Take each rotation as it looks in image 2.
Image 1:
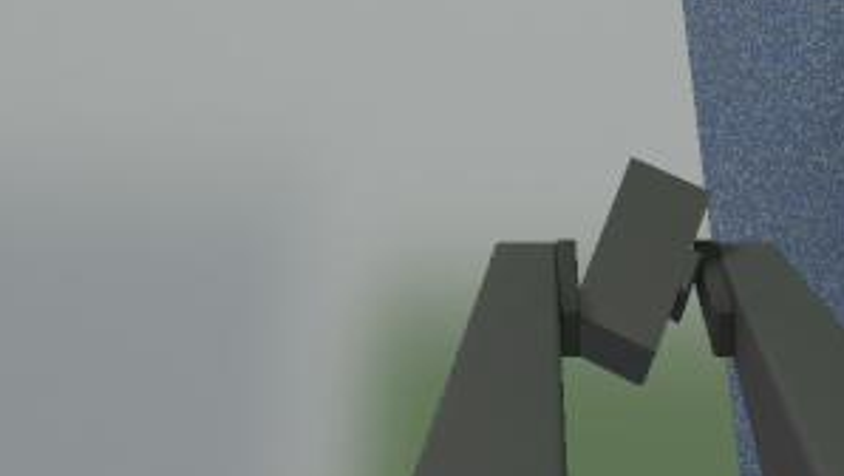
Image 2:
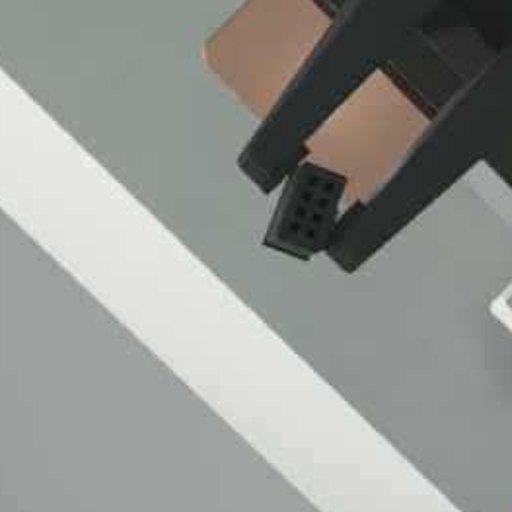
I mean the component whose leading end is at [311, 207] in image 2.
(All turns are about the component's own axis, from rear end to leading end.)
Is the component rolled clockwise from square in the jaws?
no
